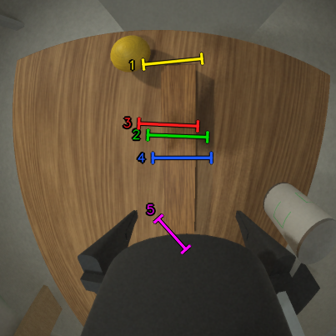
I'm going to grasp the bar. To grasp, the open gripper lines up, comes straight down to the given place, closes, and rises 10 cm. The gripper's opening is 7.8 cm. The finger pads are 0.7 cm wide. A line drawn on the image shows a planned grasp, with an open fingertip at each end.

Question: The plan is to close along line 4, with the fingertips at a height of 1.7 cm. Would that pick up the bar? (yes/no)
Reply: yes
